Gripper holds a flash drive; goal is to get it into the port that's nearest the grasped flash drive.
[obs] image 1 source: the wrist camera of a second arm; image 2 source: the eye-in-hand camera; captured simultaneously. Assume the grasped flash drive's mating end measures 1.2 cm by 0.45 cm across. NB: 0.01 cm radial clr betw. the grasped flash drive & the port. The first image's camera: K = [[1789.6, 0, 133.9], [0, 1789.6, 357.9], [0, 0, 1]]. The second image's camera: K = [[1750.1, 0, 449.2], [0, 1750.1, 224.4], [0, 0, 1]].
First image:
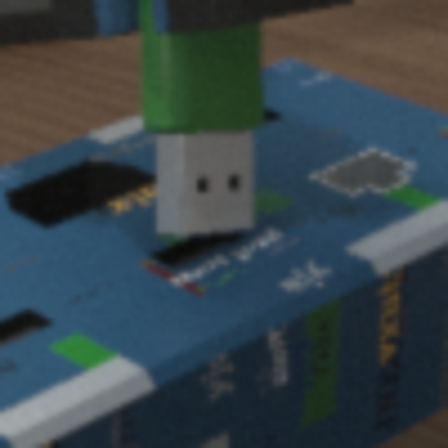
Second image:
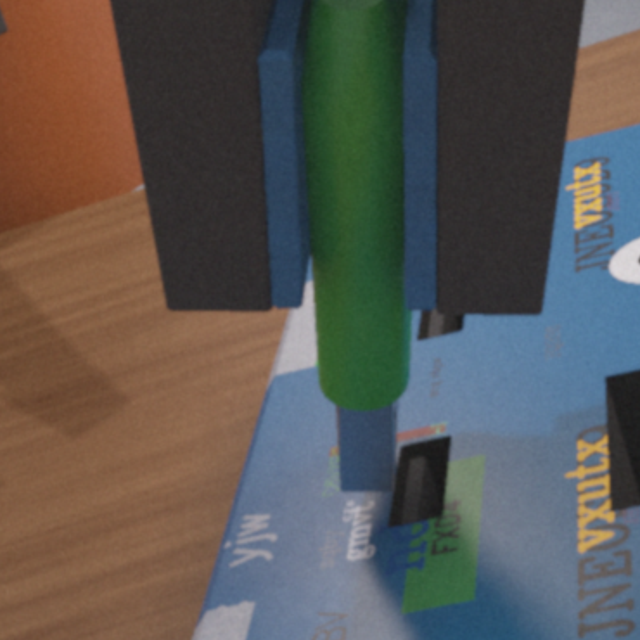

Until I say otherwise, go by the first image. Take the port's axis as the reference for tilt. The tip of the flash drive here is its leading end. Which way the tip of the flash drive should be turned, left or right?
It should be turned to the left.
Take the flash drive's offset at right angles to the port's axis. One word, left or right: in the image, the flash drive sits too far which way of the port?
right
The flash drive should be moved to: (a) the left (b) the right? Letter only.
a
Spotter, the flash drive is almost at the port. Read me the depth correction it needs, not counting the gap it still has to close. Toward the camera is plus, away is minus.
-3.7 mm
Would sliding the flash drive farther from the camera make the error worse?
No
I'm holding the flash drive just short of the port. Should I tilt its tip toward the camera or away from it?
Away from the camera.
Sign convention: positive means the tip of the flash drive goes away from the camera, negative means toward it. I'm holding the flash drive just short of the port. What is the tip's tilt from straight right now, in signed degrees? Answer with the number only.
-23
